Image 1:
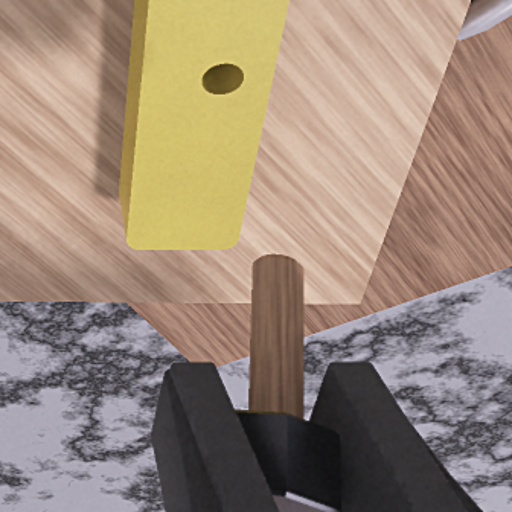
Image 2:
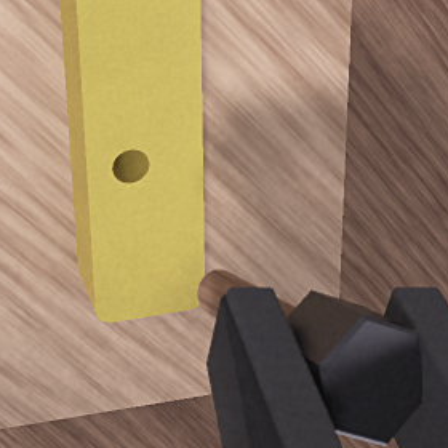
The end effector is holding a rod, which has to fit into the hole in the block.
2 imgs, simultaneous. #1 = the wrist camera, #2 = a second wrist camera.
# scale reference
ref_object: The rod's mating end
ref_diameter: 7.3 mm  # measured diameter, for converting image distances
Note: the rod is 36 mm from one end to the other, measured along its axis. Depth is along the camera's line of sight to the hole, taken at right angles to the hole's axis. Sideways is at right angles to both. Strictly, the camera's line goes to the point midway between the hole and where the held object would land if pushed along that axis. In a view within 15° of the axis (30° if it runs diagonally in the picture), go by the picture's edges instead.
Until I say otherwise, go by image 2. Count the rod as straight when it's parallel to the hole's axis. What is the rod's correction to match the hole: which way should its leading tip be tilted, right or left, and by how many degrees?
Right, 18 degrees
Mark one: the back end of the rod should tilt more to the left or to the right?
left
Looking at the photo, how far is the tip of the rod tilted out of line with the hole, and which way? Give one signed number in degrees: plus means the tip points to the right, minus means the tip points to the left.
-18°
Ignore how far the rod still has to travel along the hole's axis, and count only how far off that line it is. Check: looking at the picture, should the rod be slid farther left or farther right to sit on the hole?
Farther left
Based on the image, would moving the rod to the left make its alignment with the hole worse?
No
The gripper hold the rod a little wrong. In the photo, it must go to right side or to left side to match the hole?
Left side
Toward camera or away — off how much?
1.7 mm toward the camera.
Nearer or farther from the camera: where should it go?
farther
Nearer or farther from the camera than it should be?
nearer
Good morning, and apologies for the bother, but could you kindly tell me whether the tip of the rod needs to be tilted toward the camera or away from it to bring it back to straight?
Toward
